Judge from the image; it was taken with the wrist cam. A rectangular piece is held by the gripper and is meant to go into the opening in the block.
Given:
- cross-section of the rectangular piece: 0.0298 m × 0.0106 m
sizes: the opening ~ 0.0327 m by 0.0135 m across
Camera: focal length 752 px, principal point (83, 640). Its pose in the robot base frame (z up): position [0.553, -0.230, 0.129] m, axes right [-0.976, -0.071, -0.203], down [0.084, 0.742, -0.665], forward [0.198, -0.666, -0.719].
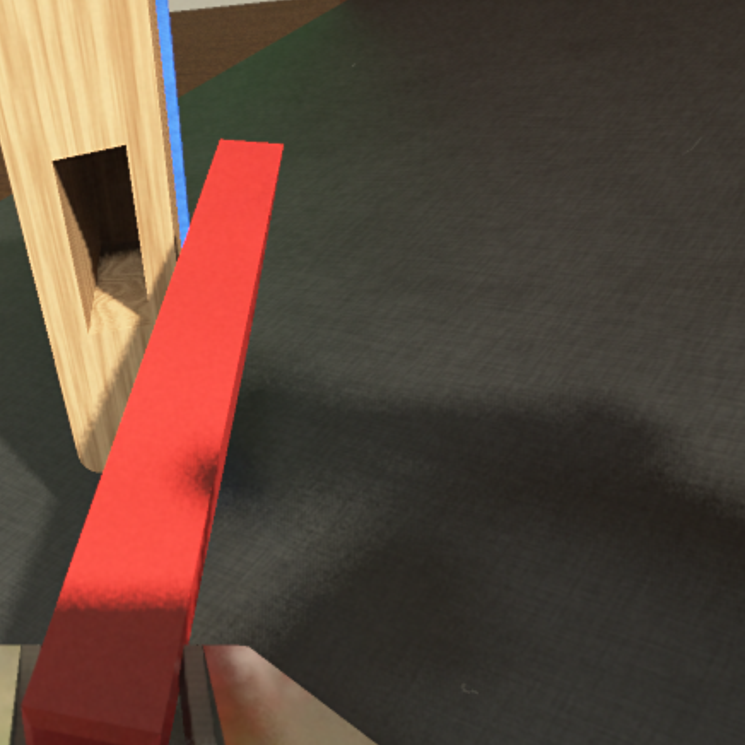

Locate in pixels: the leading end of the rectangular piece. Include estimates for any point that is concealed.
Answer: (238, 232)
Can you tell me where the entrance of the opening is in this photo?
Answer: (105, 248)
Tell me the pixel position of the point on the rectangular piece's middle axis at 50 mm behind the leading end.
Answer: (200, 382)
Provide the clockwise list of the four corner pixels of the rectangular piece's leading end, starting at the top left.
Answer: (226, 144), (276, 148), (250, 307), (206, 303)
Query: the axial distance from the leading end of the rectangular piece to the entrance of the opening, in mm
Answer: 2.9 mm
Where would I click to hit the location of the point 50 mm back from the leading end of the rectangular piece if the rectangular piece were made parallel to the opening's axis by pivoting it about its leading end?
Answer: (262, 367)
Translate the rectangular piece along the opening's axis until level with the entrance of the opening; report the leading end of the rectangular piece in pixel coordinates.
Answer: (237, 226)
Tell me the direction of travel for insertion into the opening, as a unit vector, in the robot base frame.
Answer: [0.00, -1.00, 0.00]
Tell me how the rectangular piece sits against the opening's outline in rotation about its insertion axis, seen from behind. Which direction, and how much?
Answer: Clockwise, 12 degrees
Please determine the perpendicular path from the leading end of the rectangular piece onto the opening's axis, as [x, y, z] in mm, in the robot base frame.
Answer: [25.1, 0.0, 0.5]
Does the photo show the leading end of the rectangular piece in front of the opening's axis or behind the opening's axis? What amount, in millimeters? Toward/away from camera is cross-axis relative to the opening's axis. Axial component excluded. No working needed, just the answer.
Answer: In front, 2.1 mm
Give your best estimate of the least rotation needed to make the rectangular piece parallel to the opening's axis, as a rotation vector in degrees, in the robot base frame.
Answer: [1, 0, 10]
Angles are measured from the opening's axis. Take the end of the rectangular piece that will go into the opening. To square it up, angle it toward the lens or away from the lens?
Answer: Away from the lens
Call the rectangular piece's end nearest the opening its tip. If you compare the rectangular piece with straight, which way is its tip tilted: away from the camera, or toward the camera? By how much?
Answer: Toward the camera, 2 degrees
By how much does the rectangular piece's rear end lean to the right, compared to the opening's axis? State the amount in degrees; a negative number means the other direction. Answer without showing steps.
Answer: -10
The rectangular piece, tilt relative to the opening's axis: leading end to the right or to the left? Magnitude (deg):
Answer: Right, 10 degrees
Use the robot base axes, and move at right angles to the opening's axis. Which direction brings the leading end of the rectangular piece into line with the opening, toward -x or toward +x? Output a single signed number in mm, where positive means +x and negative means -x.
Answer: 25.1
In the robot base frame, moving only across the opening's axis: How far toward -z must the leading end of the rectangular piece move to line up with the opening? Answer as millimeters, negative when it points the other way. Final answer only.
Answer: -0.5
